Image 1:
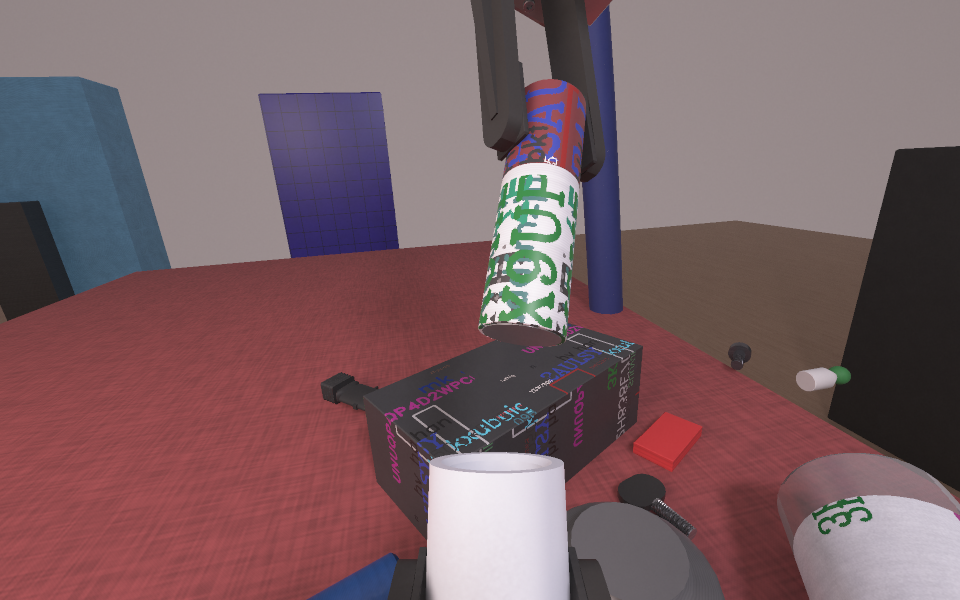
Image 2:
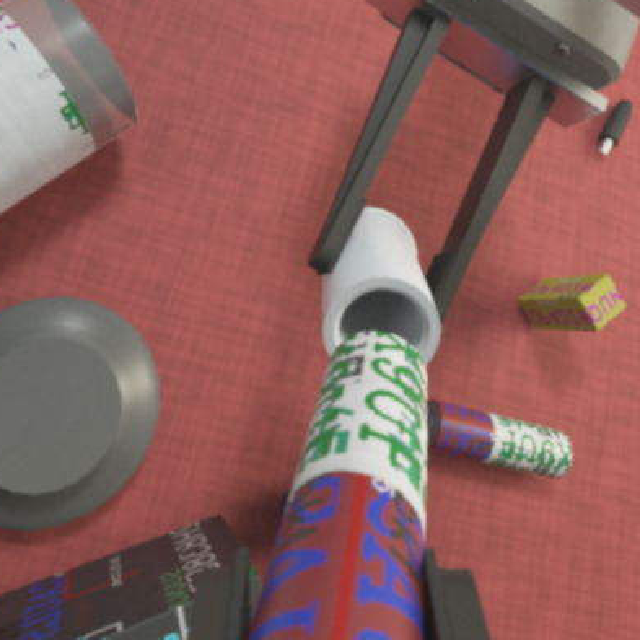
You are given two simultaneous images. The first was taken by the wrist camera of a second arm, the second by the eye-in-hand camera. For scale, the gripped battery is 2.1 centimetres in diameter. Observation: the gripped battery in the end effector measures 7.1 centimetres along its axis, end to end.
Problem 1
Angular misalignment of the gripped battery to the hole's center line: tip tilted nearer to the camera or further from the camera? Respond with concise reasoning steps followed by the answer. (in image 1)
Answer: If it were straight, the gripped battery would be seen about 98° from end-on
It's seen about 104° from end-on
Its back end leans 104 - 98 = 6° further from the camera, so its tip points nearer to the camera
Final answer: nearer
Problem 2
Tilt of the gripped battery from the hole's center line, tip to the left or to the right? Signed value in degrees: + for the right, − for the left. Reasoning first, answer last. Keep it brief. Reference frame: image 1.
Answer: Tip at (521, 336)
50 mm back along its center line: (542, 163)
If it were straight, that would be at (516, 152)
The difference has a component of 27.1 px to the right
At about 3.66 px/mm, that's 27.1 / 3.66 = 7.4 mm
Its back end leans asin(7.4 / 50) = 9° that way, so its tip points to the left
Final answer: -9
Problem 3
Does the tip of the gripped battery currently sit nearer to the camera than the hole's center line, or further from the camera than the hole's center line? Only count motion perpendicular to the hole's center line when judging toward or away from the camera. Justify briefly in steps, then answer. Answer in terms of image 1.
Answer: Image 1: tip at (521, 336), hole at (496, 461)
Image 2: tip at (376, 375), hole at (381, 331)
Let g be the gap along the axis, d the offset away from image 1's camera, and s the offset to the right in image 1
s ≈ 6.2 mm
In image 1 it looks 27.4 mm out along the axis: 0.99 g + 0.14 d = 27.4
In image 2 it looks -2.9 mm across the axis (right is positive): -0.73 d - 0.68 s = -2.9
Solving: g = 27.9 mm, d = -1.8 mm
Final answer: nearer
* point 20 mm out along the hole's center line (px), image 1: (495, 370)
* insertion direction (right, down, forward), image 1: [0.00, 0.97, -0.25]
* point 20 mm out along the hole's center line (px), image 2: (390, 376)
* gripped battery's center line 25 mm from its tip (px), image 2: (364, 455)
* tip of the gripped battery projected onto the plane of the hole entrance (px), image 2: (366, 313)
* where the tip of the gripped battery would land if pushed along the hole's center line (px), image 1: (524, 462)
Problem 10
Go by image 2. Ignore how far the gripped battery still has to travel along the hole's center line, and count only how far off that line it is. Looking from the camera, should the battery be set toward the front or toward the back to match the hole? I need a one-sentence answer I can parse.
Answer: It should be set toward the back.
